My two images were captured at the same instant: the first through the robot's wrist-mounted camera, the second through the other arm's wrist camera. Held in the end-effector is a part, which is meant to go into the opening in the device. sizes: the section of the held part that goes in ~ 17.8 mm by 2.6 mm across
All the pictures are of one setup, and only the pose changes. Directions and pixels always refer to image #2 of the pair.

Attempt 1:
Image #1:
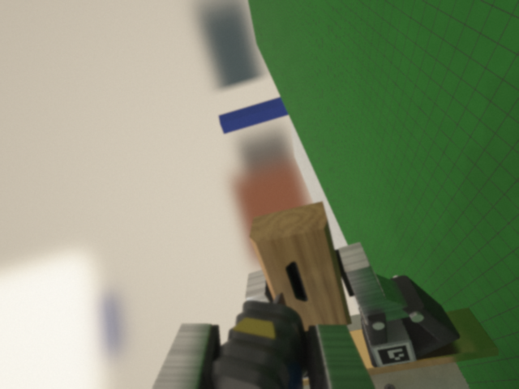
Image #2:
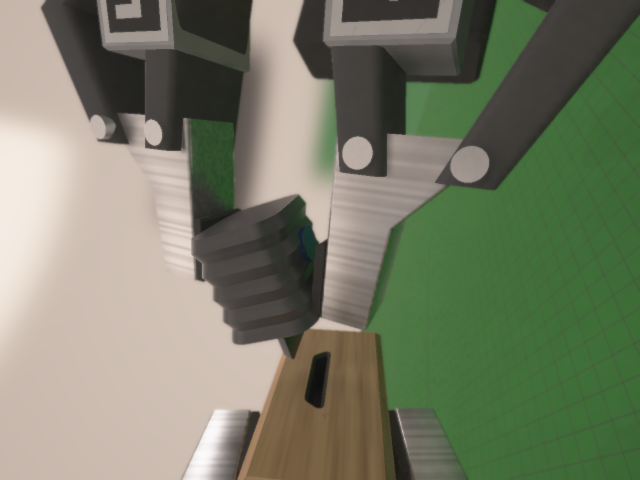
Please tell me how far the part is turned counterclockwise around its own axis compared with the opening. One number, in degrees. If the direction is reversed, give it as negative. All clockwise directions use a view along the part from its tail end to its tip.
-3
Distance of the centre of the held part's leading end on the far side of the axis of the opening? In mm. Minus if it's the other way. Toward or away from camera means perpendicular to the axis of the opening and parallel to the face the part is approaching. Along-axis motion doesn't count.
0
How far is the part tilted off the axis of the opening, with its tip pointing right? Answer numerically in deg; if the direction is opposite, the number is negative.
18
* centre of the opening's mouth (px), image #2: [318, 376]
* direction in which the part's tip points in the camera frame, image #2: [0.30, 0.90, 0.30]
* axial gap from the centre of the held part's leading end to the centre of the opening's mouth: 11 mm

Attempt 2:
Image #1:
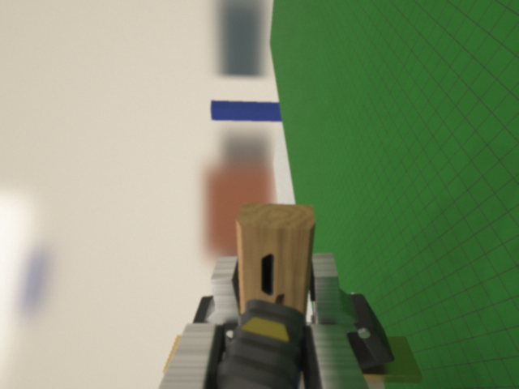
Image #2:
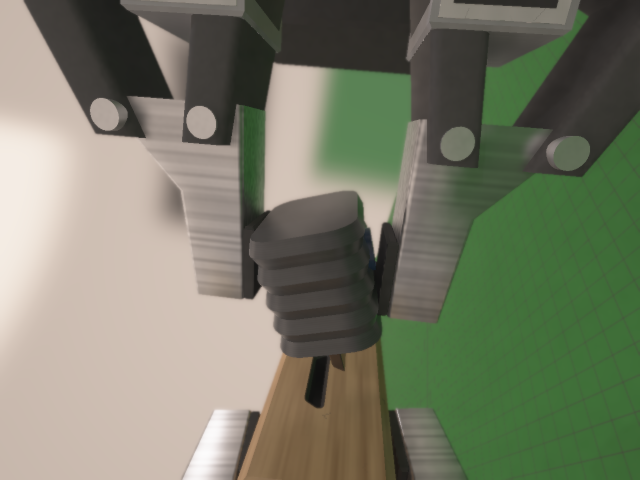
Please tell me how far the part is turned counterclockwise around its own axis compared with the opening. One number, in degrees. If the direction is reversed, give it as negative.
0
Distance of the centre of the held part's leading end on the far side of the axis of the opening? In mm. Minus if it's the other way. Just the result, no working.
-4
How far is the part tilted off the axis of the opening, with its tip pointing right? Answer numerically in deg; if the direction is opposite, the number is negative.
12
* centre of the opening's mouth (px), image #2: [318, 376]
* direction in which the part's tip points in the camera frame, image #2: [0.21, 0.90, 0.39]
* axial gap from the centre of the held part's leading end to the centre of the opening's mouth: 13 mm

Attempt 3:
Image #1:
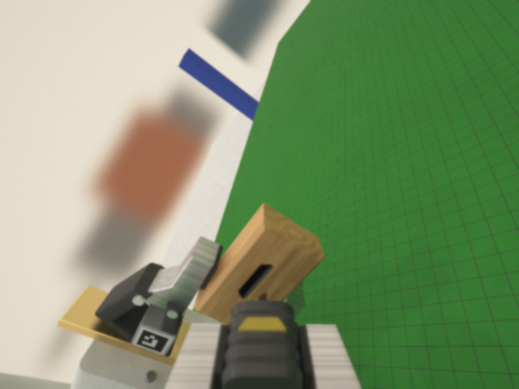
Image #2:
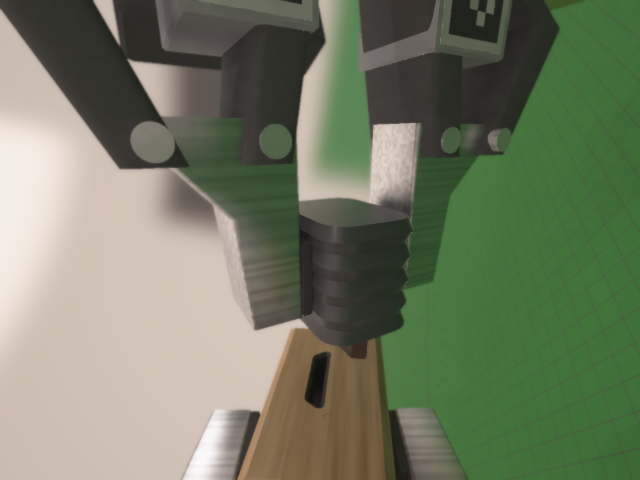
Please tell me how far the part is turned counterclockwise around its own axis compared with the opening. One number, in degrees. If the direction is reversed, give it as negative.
35
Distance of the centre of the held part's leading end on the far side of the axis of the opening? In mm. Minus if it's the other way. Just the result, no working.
-1
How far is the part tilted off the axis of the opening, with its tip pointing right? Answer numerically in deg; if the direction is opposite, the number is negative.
0
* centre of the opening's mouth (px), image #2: [318, 376]
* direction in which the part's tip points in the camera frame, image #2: [0.00, 0.94, 0.34]
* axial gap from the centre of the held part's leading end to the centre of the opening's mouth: 11 mm

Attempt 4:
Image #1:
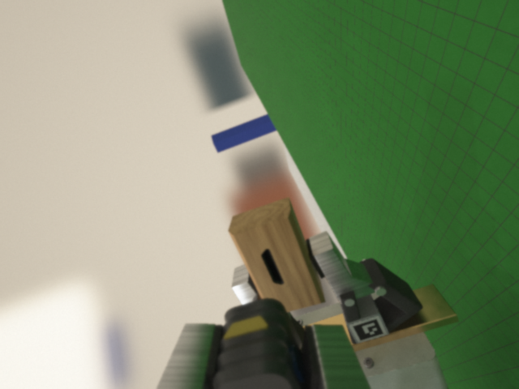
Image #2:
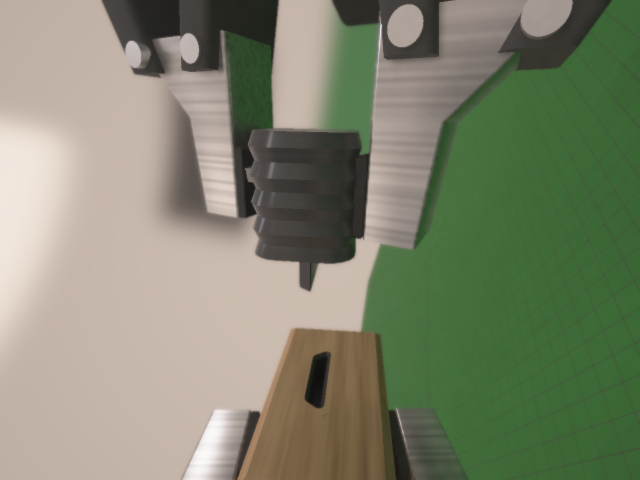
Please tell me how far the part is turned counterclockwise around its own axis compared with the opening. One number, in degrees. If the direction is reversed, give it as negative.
0
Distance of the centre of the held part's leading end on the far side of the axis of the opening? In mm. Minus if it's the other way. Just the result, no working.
2
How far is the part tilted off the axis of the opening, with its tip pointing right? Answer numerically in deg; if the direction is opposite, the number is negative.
-1
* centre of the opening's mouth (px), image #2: [318, 376]
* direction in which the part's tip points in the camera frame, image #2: [-0.02, 0.93, 0.37]
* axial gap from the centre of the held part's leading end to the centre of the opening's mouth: 26 mm

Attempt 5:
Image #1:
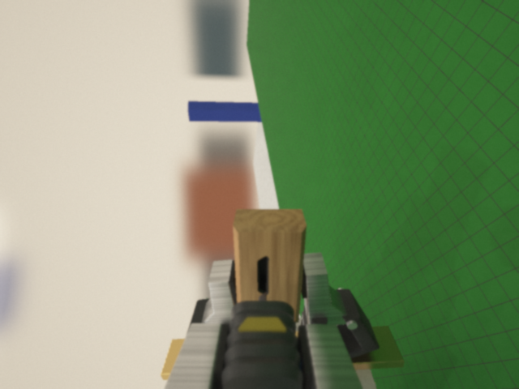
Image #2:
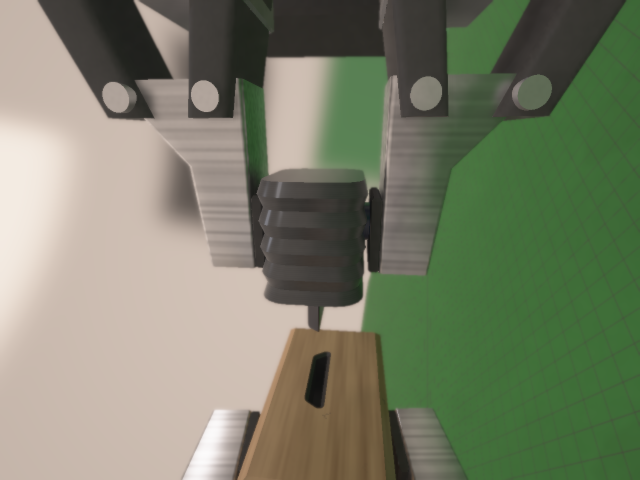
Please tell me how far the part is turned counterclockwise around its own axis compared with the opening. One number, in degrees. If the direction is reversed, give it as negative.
0
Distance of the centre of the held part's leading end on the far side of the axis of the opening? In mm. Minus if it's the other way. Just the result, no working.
0
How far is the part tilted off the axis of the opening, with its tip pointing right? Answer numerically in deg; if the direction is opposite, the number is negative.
0
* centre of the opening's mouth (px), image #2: [318, 376]
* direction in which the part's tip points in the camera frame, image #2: [0.00, 0.94, 0.34]
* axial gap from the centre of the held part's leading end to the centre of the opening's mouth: 18 mm
